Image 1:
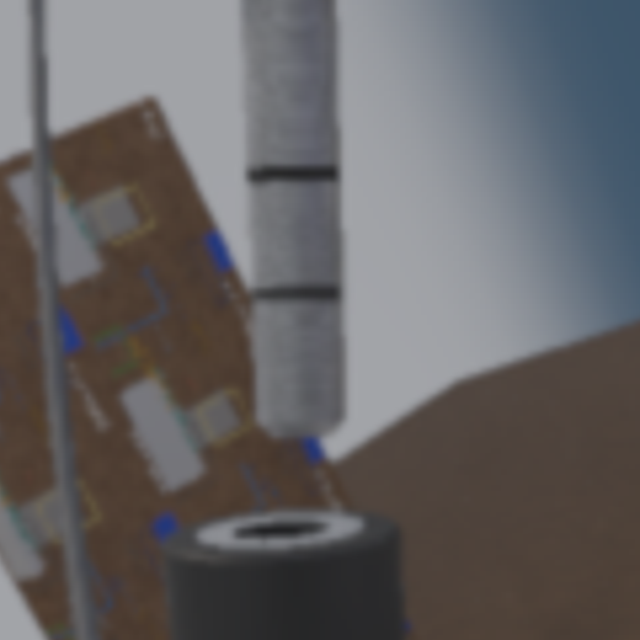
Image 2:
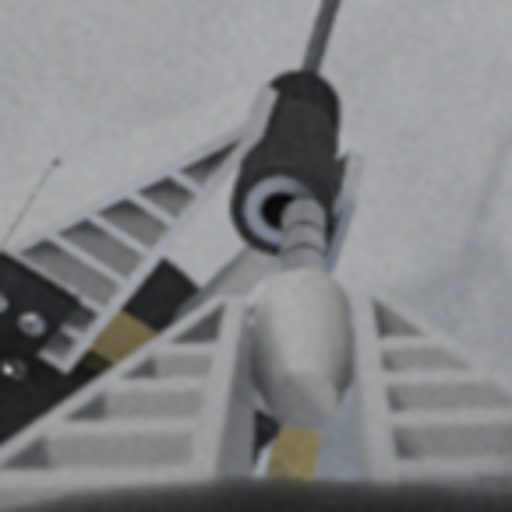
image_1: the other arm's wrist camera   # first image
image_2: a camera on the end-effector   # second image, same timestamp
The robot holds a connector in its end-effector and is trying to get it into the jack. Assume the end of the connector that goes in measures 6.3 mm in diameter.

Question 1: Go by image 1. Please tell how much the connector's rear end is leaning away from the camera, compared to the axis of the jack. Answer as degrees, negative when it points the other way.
2
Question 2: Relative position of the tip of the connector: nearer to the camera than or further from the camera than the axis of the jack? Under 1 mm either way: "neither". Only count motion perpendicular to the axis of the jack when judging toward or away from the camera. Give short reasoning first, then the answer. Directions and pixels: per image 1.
Image 1: leading end at (302, 434), jack at (280, 530)
Image 2: leading end at (304, 215), jack at (281, 211)
Let g be the gap along the axis, d the offset away from image 1's camera, and s the offset to the right in image 1
s ≈ 2.0 mm
In image 1 it looks 6.5 mm out along the axis: 0.98 g + 0.18 d = 6.5
In image 2 it looks 0.0 mm out along the axis: 0.41 g - 0.82 d + 0.4 s = 0.0
Solving: g = 5.9 mm, d = 3.9 mm
So: further
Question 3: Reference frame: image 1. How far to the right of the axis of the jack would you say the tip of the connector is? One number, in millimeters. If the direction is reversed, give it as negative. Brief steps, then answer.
Leading end at (302, 434), jack at (280, 530)
Gap along the axis ≈ 5.9 mm
Pushed straight in, it lands at (308, 518)
Its miss has a component of 28.9 px to the right
Scale that way ≈ 14.14 px/mm
Offset = 28.9 / 14.14 = 2.0 mm
So: 2.0
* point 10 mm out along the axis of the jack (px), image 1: (269, 382)
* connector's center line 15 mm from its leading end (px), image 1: (295, 208)
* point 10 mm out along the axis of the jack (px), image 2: (276, 238)
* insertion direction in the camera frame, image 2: [0.04, -0.53, 0.85]
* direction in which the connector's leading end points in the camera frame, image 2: [-0.01, -0.52, 0.85]
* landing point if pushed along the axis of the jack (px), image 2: (306, 200)
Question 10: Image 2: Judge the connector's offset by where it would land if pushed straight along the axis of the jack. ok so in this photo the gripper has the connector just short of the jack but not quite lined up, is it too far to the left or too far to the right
too far to the right
